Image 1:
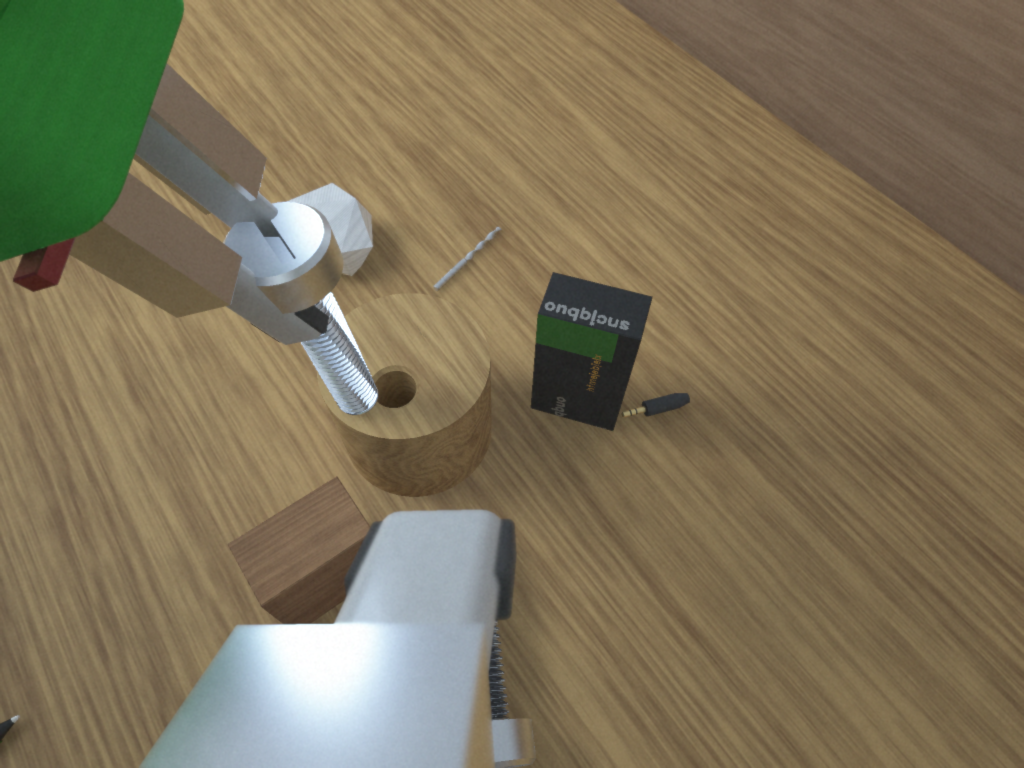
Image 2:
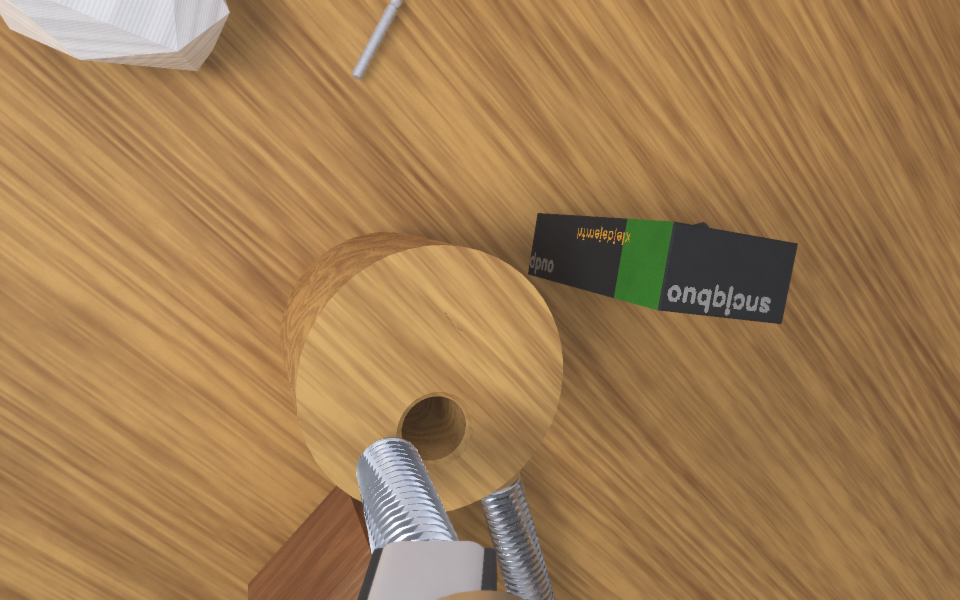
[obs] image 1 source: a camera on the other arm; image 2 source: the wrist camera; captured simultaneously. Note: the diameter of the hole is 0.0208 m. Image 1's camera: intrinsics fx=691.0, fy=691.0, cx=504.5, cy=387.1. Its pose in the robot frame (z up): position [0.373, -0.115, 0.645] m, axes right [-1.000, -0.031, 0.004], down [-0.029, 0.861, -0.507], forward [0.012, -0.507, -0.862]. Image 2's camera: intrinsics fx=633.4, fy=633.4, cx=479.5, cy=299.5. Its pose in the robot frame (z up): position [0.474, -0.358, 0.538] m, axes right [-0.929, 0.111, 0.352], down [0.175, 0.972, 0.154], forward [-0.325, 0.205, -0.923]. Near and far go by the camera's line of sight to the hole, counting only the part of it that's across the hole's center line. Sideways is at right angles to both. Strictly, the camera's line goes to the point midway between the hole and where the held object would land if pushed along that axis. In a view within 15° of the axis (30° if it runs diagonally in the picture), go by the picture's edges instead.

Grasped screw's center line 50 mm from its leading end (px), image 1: (326, 337)
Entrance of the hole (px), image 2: (436, 430)
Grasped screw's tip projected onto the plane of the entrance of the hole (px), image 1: (358, 399)
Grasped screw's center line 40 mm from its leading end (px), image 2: (411, 536)
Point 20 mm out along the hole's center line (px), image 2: (456, 455)
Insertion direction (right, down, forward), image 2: [-0.35, -0.15, 0.92]
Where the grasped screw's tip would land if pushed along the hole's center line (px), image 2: (388, 465)
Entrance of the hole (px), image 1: (394, 387)
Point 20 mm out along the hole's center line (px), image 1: (388, 364)
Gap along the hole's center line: 0.9 mm
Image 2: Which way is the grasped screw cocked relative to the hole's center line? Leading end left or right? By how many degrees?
Right, 5°
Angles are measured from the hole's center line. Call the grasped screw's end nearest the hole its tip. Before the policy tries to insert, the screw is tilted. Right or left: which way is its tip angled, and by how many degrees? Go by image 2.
Right, 5 degrees
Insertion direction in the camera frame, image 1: [0.00, 0.51, 0.86]
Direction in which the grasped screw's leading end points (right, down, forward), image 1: [0.08, 0.51, 0.85]
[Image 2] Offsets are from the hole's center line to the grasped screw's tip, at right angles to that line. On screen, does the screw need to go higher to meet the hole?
Yes
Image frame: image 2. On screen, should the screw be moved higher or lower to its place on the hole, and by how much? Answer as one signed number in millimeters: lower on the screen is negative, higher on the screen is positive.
+9.0 mm
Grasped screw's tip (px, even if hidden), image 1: (358, 398)
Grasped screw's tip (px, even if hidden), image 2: (389, 467)
